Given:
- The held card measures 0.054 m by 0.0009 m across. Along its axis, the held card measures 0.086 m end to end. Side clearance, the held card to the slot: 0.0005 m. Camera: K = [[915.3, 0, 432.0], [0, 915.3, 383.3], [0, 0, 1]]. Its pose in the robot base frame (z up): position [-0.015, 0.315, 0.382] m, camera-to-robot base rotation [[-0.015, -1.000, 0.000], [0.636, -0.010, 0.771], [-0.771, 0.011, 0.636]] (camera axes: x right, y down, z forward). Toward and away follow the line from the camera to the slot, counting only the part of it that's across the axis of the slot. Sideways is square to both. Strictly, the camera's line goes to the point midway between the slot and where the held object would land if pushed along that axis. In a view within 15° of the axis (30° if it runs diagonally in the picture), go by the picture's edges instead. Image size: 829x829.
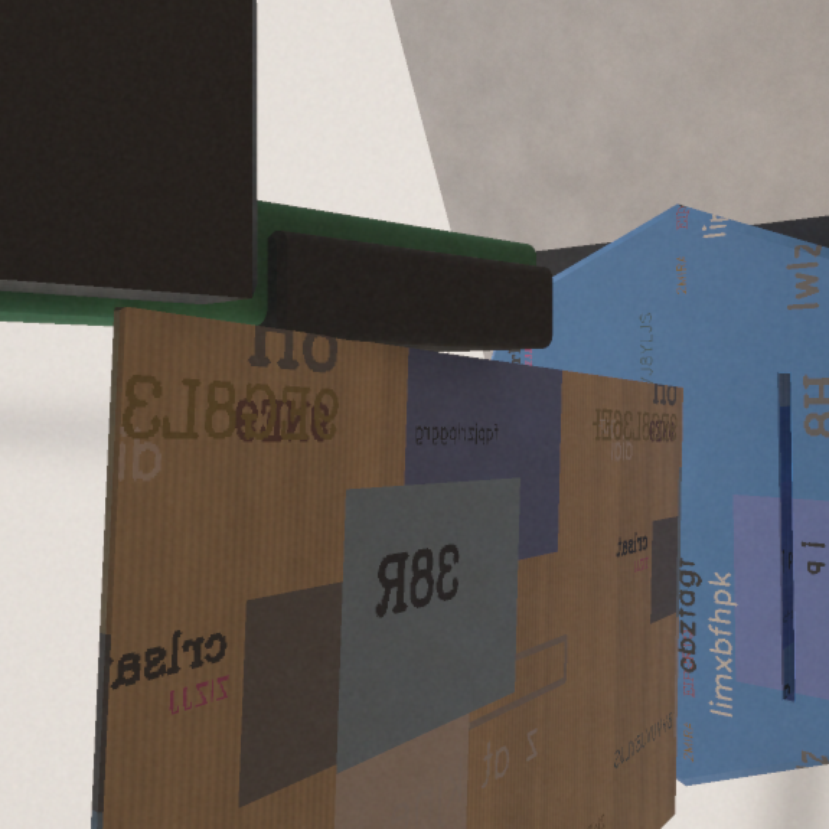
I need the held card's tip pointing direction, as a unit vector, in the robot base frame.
[-0.06, 0.99, 0.09]
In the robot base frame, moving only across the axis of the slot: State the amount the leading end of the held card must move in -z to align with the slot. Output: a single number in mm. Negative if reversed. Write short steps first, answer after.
Move down in the image ≈ -1.8 mm, along [-0.88, 0.00, -0.47]
Move away from the camera ≈ 0.5 mm, along [-0.47, 0.00, 0.88]
z: -1.8 × -0.47 + 0.5 × 0.88 = 1.3 mm
So: -1.3
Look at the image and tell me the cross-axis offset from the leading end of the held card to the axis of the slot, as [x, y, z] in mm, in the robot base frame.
[1.3, 0.0, 1.3]
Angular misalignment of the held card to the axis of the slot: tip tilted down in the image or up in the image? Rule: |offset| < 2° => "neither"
neither
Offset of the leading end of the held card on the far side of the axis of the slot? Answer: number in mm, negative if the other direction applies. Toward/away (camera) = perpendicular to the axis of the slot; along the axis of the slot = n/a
-0.5
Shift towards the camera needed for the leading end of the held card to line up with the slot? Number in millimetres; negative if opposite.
-0.5
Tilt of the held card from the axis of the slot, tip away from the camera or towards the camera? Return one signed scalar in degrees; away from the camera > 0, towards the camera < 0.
6
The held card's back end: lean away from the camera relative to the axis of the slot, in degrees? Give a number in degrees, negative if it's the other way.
-6
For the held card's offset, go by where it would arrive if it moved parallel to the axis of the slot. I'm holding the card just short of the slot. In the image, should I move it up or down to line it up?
up
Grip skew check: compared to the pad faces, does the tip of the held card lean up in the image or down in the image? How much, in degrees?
3° down
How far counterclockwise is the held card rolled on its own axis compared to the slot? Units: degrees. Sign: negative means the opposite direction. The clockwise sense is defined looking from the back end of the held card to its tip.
-1
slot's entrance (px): [786, 537]
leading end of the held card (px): [676, 598]
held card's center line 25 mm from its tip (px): [595, 631]
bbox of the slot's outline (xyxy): [778, 376, 794, 699]
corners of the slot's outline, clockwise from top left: [778, 376], [789, 376], [794, 699], [783, 696]
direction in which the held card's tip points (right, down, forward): [0.56, 0.05, 0.82]
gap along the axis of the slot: 45.7 mm
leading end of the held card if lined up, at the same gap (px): [666, 586]
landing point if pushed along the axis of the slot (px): [794, 545]
